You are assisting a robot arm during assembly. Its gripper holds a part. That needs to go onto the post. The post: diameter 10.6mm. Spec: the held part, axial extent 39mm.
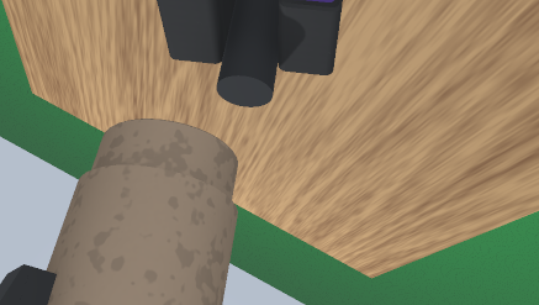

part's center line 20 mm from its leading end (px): (136, 284)
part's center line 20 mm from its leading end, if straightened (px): (136, 284)
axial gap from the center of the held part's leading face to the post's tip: 17 mm
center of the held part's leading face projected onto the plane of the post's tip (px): (193, 67)
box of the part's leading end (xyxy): [103, 117, 238, 182]
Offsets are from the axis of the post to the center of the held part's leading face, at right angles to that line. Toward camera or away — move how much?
5 mm away from the camera.
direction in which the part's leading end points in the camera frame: [0.11, -0.76, 0.64]
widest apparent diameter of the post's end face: 57 px
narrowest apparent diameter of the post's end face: 30 px
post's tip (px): (244, 91)
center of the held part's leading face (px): (171, 153)
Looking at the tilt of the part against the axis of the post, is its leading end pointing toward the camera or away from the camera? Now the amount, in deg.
0°
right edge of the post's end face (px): (272, 97)
